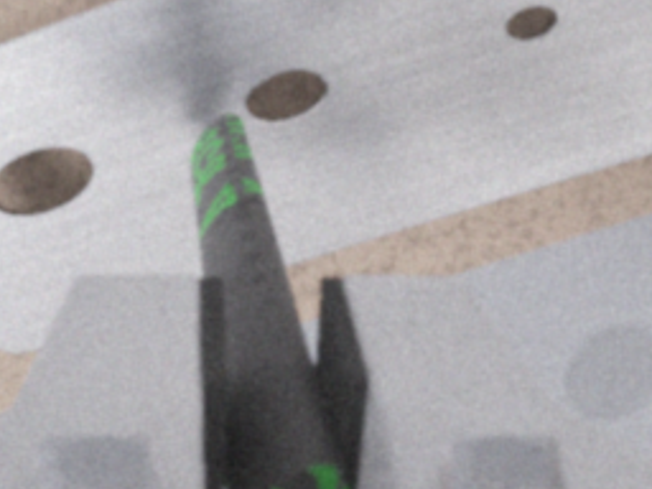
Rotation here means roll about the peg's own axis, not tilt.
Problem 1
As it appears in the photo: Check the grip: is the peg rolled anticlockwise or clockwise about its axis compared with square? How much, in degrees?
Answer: Clockwise, 31°
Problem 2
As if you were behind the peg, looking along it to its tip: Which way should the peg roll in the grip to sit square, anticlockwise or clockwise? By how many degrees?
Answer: Anticlockwise, 31°
